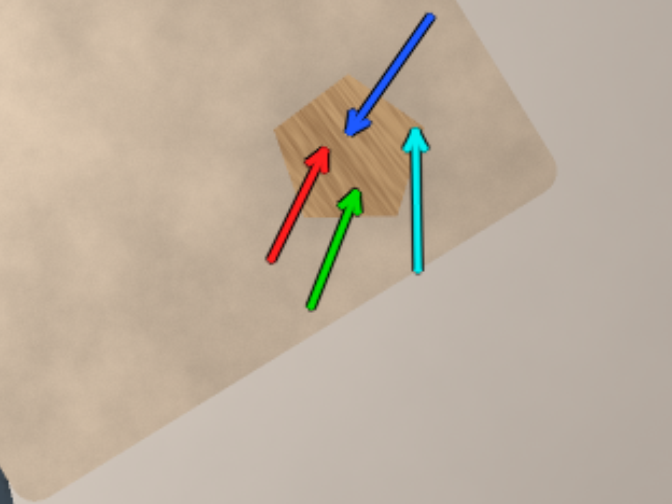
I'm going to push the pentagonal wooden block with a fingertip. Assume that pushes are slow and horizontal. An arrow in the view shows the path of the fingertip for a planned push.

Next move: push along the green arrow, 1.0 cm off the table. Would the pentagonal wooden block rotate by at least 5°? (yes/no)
yes
